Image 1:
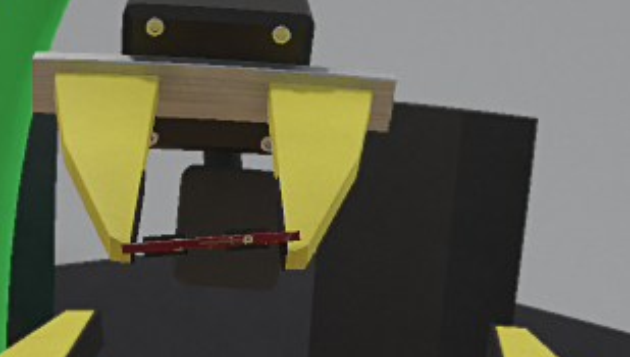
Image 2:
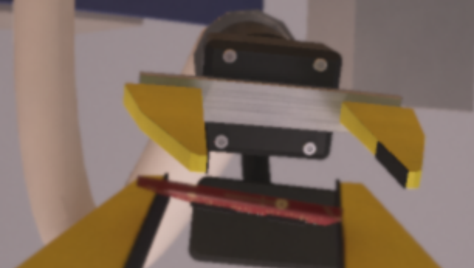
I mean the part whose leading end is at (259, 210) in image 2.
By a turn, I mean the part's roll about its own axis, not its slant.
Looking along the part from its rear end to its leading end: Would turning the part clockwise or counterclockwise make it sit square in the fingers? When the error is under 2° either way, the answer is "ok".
counterclockwise
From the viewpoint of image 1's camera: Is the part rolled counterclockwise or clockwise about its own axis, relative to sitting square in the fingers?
counterclockwise
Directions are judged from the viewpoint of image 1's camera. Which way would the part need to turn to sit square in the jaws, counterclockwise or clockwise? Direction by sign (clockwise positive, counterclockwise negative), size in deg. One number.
7
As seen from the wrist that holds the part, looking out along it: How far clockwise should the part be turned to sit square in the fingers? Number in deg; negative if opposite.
-7
